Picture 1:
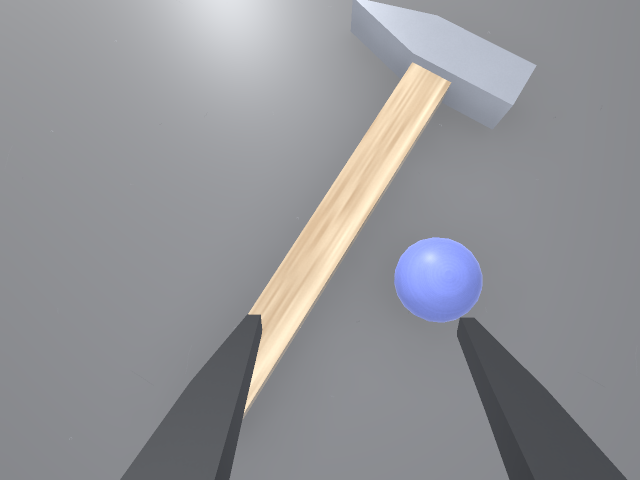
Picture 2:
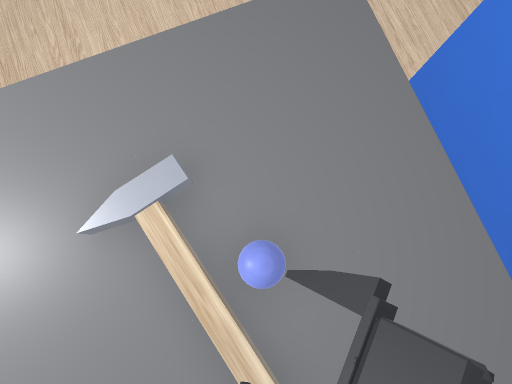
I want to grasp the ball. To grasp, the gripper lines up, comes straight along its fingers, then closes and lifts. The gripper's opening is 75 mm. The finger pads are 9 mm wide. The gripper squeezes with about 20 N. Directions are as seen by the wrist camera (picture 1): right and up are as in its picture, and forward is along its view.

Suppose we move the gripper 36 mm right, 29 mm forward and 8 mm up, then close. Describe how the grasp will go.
It's held firmly, and lifts cleanly.
